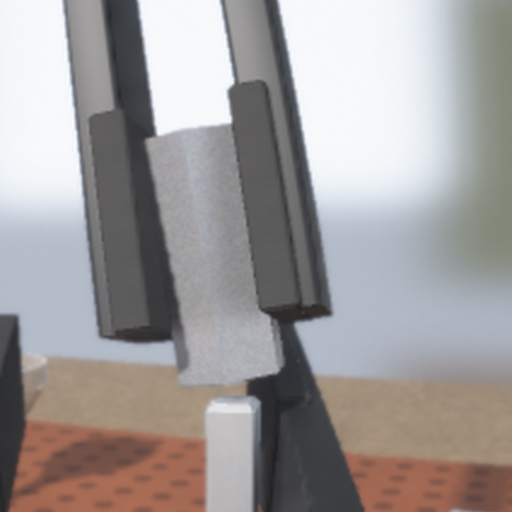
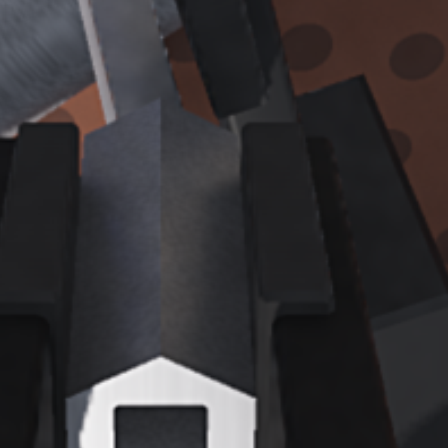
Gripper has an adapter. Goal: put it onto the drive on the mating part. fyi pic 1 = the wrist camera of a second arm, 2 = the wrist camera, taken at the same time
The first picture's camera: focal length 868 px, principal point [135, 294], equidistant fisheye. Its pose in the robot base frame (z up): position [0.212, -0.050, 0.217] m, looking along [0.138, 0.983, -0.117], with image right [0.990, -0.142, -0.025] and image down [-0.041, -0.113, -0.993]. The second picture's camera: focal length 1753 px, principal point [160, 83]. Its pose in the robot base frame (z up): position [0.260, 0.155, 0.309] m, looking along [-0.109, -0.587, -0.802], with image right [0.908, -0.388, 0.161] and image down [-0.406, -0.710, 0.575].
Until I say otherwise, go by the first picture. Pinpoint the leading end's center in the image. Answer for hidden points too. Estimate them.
[233, 376]
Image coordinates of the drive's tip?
[233, 399]
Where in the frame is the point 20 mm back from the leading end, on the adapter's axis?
[209, 229]
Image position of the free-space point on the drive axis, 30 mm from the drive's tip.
[230, 165]
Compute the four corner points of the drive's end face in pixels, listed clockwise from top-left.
[217, 394], [256, 395], [250, 405], [209, 404]
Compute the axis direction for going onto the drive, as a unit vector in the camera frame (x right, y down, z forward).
[0.03, 0.99, 0.12]
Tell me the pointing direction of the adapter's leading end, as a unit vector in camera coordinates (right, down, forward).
[0.17, 0.99, 0.02]
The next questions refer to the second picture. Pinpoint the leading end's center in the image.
[160, 169]
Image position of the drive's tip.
[163, 192]
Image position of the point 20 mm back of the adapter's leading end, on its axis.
[160, 320]
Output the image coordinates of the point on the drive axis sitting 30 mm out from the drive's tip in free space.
[228, 442]
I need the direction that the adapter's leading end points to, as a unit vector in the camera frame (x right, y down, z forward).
[0.00, -0.54, 0.84]
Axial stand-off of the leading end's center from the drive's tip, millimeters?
2.1 mm
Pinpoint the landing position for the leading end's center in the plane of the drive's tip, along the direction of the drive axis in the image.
[156, 154]
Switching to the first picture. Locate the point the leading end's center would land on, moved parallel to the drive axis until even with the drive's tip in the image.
[233, 392]
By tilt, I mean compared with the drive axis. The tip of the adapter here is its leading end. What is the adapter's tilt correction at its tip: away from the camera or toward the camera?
The tip needs 5° away from the camera.
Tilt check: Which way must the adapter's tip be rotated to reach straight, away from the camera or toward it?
The tip must be rotated 5° away from the camera.
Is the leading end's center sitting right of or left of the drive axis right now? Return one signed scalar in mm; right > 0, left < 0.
0.0
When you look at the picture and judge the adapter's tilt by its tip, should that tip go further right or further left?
The tip should go further left.
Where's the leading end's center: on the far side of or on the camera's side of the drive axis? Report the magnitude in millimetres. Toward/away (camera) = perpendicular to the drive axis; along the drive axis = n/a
4.3 mm to the far side
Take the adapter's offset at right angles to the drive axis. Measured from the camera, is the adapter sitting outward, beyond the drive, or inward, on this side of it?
Outward
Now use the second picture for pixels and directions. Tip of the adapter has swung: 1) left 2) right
2
